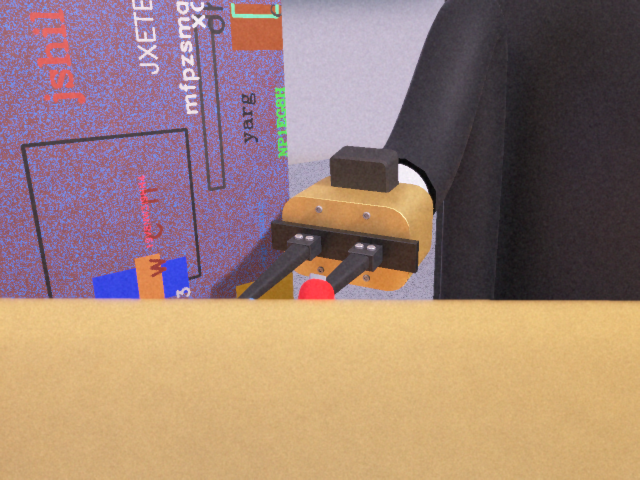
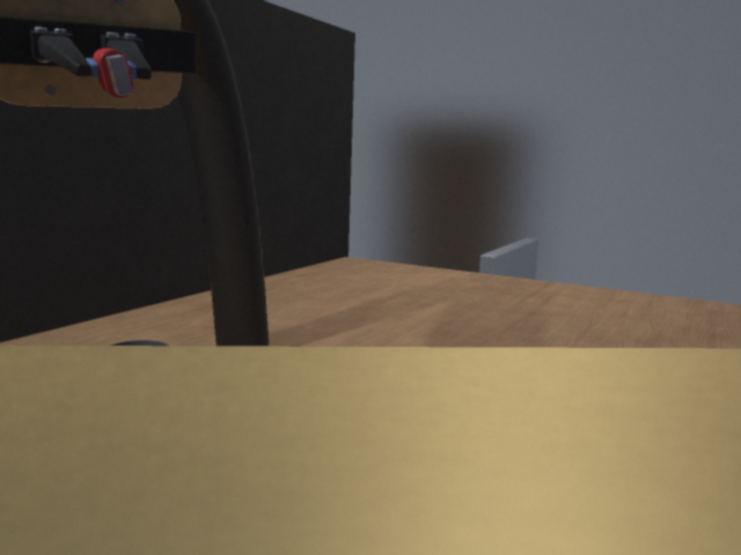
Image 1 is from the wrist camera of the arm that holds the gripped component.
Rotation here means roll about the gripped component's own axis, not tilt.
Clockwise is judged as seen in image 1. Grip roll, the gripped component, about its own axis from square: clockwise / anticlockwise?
clockwise

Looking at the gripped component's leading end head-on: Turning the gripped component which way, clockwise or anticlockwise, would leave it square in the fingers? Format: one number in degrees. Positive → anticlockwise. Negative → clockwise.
-12

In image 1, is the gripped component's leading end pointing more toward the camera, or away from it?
away

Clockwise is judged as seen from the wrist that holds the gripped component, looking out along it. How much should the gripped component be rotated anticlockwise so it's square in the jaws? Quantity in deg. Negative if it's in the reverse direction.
12

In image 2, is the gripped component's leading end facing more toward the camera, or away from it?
toward

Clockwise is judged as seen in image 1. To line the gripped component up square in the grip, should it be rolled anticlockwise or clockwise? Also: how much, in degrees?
anticlockwise, 12°
